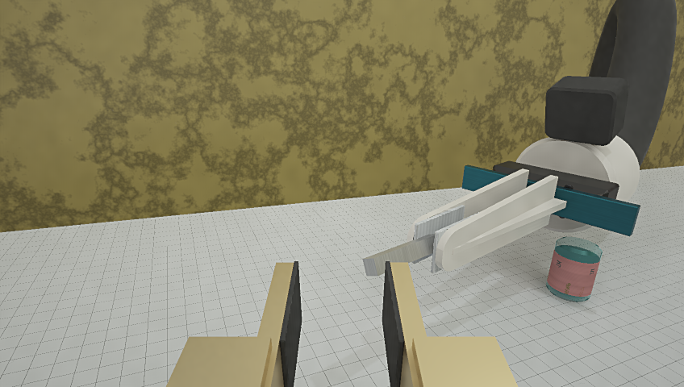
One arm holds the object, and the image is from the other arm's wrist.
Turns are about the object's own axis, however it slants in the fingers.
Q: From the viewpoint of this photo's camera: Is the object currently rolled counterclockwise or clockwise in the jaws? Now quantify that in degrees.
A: Counterclockwise, 25 degrees
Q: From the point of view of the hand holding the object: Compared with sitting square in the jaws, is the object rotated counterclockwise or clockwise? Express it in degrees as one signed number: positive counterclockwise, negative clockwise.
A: -25
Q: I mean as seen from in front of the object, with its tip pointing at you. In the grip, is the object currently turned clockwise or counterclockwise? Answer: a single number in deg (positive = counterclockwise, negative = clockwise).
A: +25
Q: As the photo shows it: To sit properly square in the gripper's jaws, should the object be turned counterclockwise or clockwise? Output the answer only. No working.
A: Clockwise
